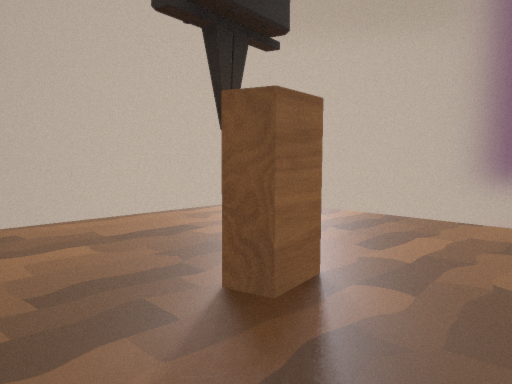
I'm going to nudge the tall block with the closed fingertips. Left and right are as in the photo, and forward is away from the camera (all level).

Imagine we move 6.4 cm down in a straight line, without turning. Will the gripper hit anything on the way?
Yes
